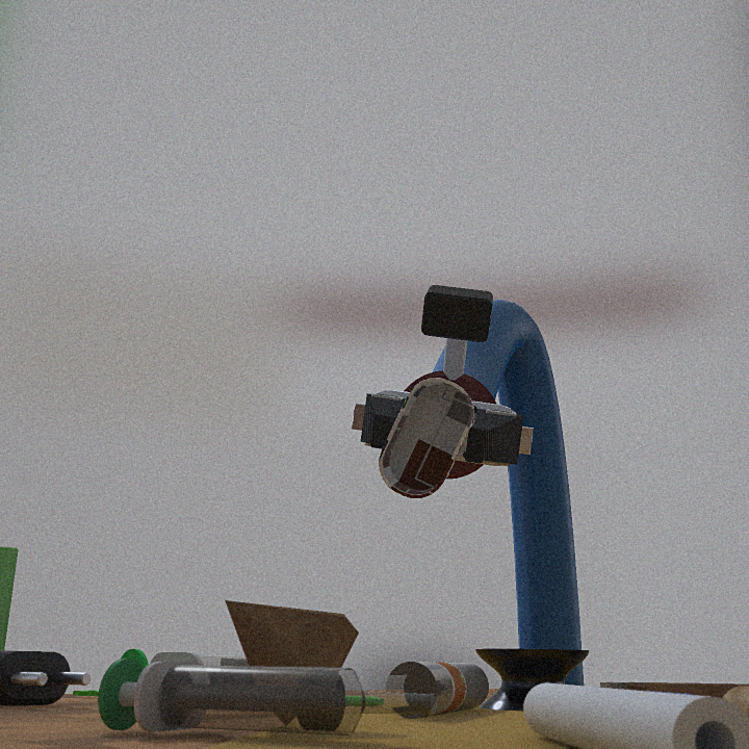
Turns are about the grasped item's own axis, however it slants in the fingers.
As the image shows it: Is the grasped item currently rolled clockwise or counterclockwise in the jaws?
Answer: Clockwise
